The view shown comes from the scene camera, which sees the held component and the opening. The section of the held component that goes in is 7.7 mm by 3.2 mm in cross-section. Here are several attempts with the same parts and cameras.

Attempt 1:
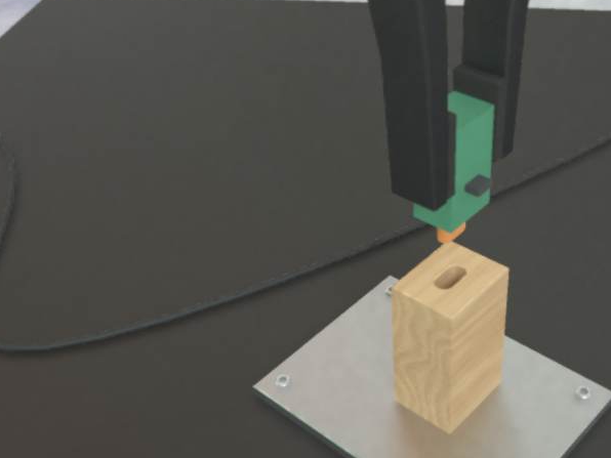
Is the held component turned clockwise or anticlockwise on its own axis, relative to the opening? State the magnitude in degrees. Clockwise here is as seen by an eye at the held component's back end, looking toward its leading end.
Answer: 0°
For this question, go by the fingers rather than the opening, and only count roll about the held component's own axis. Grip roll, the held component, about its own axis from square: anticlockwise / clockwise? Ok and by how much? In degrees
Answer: 0°
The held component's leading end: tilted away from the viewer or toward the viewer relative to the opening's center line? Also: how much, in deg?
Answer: 0°
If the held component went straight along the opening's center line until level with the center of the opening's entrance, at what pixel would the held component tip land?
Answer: [450, 276]
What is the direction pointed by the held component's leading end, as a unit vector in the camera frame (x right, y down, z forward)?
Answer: [0.08, 0.78, 0.61]

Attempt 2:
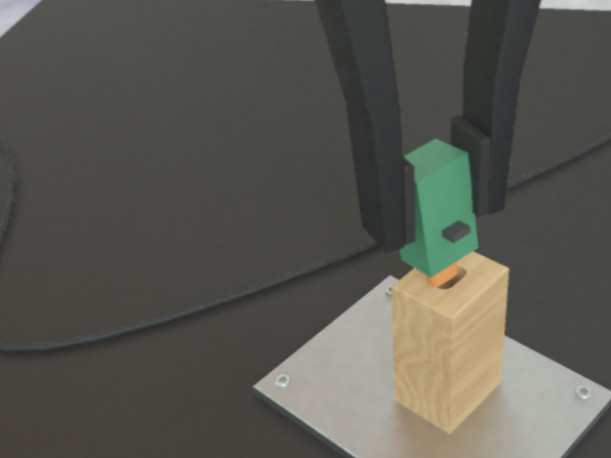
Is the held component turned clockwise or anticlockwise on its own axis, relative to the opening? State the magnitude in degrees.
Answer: 11° clockwise
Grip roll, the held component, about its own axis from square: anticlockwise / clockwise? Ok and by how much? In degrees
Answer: 10° anticlockwise
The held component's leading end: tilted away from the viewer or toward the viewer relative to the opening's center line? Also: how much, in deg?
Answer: 3° toward
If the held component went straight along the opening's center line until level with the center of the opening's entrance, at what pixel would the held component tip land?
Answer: [442, 287]
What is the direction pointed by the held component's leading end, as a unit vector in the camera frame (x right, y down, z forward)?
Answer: [0.19, 0.81, 0.56]

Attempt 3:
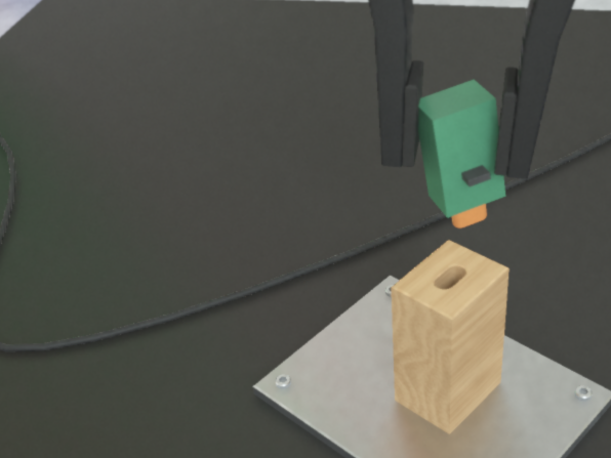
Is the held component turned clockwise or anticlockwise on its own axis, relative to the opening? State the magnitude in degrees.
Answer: 28° clockwise
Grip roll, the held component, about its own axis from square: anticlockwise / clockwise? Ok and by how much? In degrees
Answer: 30° anticlockwise
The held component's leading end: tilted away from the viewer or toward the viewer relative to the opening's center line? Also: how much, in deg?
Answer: 0°
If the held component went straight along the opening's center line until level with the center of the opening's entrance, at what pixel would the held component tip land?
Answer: [468, 264]
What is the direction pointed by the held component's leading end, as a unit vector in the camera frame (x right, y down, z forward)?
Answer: [0.21, 0.78, 0.58]

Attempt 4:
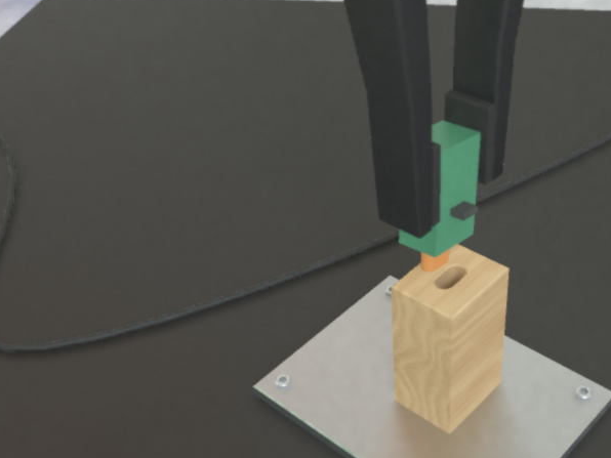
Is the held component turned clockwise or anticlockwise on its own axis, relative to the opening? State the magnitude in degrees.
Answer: 0°
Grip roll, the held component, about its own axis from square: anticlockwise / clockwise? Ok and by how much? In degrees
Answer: 0°
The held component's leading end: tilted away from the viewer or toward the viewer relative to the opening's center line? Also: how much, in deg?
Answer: 9° toward
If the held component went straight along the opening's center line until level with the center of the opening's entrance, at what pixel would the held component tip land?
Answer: [434, 284]
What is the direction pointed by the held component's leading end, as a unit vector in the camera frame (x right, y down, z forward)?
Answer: [0.03, 0.87, 0.49]

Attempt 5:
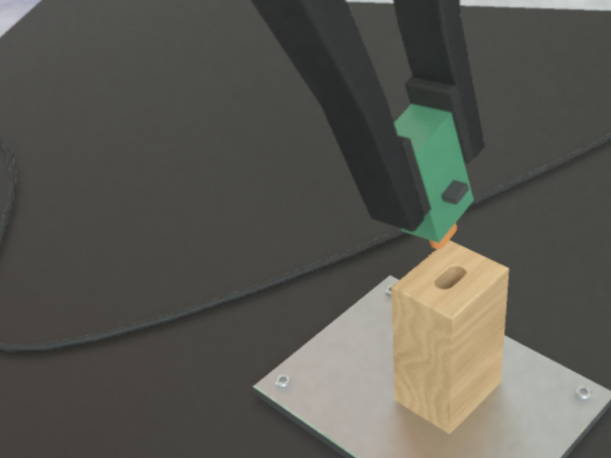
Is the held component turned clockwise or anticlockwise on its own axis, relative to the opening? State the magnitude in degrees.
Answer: 3° anticlockwise
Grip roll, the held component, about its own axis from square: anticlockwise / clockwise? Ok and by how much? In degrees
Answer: 0°
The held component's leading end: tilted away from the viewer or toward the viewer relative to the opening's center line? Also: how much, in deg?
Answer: 7° away
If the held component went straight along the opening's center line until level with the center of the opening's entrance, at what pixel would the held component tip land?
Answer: [443, 276]
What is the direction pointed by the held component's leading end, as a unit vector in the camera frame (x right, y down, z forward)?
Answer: [0.31, 0.69, 0.65]

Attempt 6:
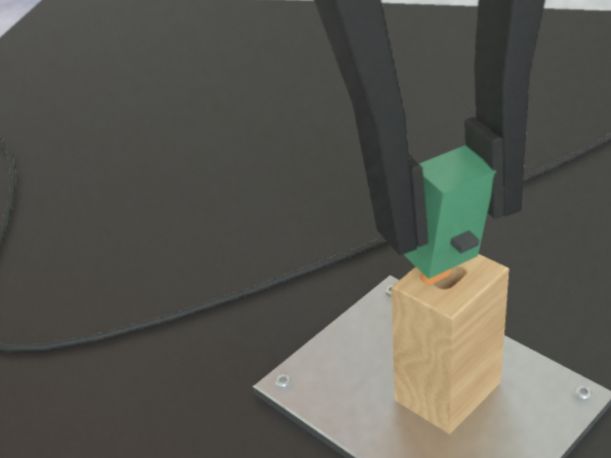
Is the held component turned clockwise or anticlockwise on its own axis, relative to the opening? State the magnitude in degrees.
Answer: 14° clockwise
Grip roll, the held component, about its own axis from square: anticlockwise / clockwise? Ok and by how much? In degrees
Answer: 10° anticlockwise
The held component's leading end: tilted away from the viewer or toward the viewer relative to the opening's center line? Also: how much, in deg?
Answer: 4° away
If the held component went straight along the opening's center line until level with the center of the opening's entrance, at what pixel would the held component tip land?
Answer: [435, 282]
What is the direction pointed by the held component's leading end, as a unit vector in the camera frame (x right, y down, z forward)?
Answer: [-0.03, 0.73, 0.68]

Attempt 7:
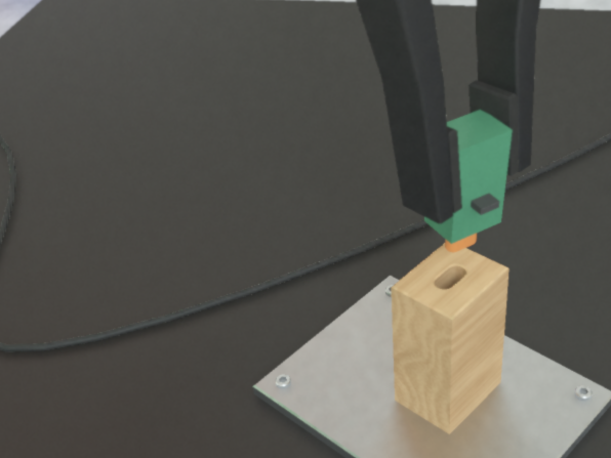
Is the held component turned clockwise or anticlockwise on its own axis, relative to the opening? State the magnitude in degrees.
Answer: 16° clockwise
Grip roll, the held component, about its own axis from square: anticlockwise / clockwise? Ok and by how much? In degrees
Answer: 9° clockwise
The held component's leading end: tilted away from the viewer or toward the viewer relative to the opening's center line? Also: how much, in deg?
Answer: 1° away
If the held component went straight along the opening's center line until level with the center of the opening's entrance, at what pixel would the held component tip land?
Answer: [460, 265]
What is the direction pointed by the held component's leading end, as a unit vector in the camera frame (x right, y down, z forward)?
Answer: [0.04, 0.77, 0.63]
